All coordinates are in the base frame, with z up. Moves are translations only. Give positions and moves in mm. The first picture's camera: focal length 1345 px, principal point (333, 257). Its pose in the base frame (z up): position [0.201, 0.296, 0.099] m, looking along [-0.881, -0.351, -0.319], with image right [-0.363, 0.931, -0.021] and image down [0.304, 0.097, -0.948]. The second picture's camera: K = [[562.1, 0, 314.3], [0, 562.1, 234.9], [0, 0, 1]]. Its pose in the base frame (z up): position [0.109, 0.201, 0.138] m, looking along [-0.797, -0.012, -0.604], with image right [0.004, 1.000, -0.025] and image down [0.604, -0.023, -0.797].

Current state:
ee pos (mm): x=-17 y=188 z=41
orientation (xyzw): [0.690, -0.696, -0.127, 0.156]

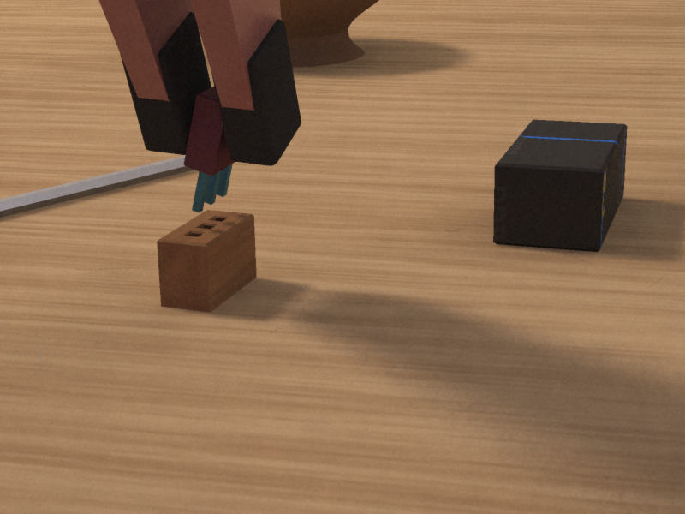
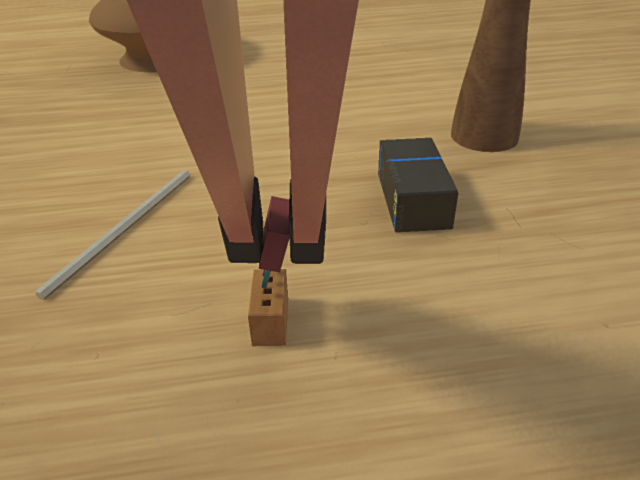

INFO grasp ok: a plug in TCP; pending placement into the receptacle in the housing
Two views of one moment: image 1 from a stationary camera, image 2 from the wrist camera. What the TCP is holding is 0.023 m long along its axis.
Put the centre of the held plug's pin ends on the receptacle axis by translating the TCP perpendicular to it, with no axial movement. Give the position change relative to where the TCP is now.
x=3 y=1 z=0
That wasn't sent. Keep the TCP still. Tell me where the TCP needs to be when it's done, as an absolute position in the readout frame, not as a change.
x=-17 y=188 z=41
